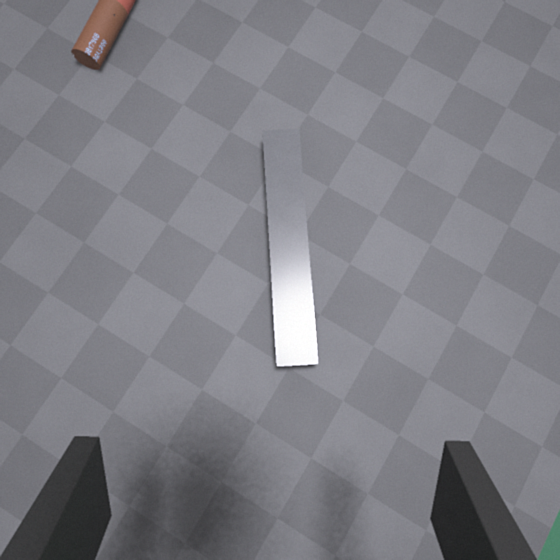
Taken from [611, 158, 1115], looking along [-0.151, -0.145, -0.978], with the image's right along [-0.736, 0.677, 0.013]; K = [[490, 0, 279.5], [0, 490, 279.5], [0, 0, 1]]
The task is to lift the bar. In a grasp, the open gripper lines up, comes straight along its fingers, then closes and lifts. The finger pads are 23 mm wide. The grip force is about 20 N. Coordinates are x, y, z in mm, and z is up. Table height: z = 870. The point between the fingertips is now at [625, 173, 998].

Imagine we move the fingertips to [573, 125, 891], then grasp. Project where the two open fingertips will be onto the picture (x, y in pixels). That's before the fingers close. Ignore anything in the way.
[205, 274] and [364, 277]

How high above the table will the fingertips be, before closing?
21 mm

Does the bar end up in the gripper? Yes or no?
No

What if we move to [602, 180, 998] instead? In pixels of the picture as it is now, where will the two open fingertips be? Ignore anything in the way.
[204, 428] and [527, 432]
